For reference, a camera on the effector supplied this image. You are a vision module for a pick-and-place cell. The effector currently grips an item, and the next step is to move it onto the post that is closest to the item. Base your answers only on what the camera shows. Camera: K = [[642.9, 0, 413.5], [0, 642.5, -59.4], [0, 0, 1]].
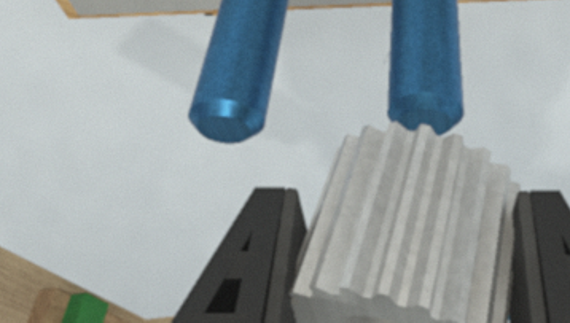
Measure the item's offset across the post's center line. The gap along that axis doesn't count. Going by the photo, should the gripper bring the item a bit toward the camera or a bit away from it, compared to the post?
A bit away from the camera, 3 mm.
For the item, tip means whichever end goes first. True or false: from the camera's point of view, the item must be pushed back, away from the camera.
True
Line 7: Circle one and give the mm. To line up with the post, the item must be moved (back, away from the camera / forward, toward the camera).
Back, away from the camera, 3 mm
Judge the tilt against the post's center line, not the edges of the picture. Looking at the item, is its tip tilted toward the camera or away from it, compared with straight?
away
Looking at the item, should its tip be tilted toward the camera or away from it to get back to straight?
toward
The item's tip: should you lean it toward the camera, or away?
toward
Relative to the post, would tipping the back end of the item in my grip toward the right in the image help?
Yes
